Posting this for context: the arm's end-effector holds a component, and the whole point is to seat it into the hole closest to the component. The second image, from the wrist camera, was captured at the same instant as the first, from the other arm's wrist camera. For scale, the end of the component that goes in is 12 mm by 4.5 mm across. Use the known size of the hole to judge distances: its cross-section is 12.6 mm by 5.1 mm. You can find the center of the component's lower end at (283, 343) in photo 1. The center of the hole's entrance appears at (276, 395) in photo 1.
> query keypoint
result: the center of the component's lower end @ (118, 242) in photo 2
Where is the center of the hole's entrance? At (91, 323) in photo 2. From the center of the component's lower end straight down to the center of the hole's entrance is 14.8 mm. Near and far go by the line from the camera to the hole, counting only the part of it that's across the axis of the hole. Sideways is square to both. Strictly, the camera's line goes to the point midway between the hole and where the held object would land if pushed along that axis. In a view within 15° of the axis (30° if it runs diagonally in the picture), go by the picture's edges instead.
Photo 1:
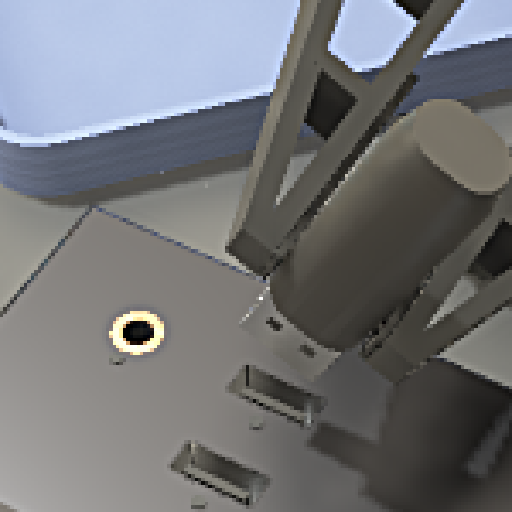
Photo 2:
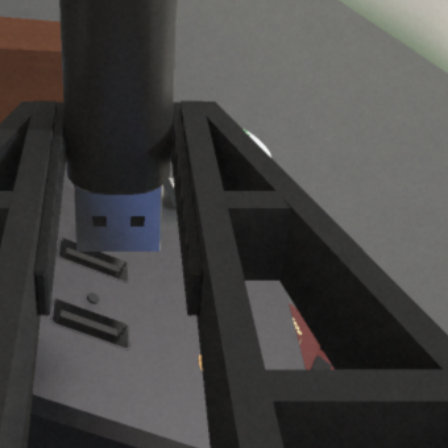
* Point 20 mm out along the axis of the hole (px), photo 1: (271, 300)
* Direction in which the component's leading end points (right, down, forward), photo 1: [-0.39, 0.28, 0.88]
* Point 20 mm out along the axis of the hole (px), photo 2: (151, 231)
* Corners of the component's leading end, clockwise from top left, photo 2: (77, 233), (159, 233), (160, 253), (76, 253)
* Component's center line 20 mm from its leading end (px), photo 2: (118, 123)
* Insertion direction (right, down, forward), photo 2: [-0.44, 0.76, 0.48]
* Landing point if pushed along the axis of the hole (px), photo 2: (76, 310)
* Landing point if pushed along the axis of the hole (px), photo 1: (286, 412)
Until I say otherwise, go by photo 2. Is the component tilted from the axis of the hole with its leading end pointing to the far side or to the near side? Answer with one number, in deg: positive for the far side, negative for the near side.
+10
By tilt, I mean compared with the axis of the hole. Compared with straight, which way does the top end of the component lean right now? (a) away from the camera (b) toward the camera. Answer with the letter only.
b
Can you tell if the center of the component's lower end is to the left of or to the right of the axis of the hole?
Left
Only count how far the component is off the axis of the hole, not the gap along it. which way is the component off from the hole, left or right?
left
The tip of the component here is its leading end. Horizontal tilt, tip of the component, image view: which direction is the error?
Right
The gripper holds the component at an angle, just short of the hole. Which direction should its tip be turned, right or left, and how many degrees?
Left, 24 degrees
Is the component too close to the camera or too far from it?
Too far
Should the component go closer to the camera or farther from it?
Closer
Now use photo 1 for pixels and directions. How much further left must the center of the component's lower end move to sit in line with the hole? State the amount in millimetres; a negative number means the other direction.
+1.3
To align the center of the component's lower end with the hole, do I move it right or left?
Left
